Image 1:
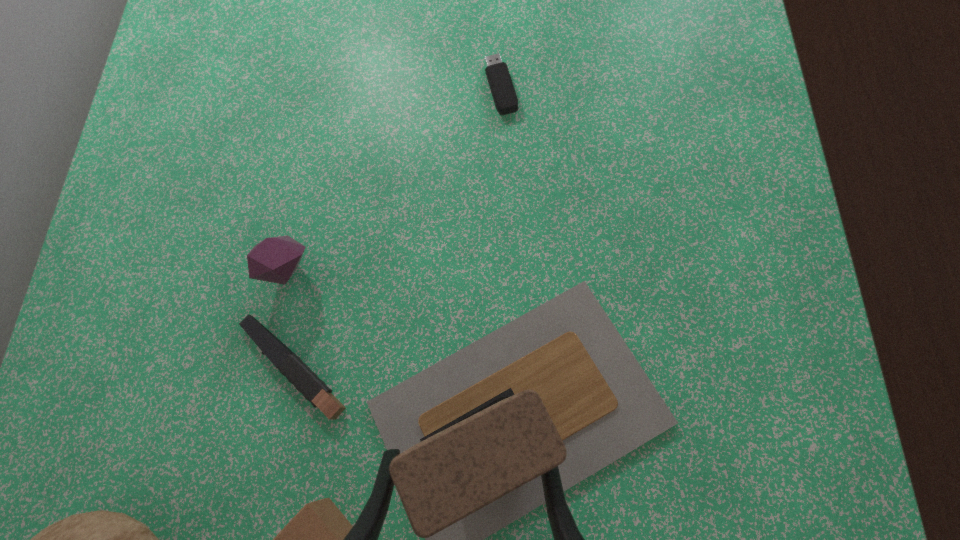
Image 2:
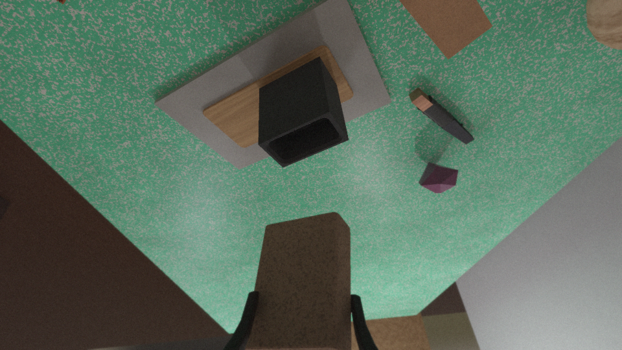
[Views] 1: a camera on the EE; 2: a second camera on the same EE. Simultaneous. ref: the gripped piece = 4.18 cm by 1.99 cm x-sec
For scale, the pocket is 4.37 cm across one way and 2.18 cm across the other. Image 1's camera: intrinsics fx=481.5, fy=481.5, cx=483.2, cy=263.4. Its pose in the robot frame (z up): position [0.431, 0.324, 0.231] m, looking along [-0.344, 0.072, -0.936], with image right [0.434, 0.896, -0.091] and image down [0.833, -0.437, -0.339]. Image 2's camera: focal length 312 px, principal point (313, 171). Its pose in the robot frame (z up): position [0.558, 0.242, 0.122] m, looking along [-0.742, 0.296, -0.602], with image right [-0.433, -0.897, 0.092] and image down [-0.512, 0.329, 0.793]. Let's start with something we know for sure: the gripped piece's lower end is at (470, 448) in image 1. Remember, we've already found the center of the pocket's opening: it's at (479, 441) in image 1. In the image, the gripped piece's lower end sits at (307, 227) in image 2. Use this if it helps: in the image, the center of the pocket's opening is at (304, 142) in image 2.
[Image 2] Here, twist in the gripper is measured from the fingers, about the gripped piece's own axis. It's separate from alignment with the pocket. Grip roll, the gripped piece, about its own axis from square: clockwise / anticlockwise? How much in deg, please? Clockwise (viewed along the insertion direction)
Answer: 28° anticlockwise
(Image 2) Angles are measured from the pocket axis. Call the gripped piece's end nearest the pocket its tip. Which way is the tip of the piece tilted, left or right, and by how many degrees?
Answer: Right, 9 degrees
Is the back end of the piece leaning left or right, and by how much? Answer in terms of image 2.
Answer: Left, 9°
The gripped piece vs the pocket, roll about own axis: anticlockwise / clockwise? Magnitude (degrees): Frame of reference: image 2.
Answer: 2° clockwise
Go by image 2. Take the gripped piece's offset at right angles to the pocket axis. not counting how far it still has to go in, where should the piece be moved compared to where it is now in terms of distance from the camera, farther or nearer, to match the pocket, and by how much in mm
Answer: farther, 2.3 mm
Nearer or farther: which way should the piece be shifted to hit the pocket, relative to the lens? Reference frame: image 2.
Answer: Farther
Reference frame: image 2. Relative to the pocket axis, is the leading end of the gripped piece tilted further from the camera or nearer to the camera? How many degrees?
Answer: 2° further
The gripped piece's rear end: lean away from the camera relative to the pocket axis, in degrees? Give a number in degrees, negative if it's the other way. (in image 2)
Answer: -2
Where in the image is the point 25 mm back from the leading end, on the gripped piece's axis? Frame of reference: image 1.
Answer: (473, 452)
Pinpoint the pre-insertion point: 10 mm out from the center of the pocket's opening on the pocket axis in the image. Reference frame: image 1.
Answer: (477, 441)
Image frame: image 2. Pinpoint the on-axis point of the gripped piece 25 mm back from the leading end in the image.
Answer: (303, 274)
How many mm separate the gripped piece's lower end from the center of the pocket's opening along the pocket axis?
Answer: 61.6 mm
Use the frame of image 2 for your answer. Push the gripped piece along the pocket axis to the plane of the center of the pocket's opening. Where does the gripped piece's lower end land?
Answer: (299, 140)
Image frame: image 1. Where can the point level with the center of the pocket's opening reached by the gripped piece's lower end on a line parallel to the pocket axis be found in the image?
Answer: (485, 445)
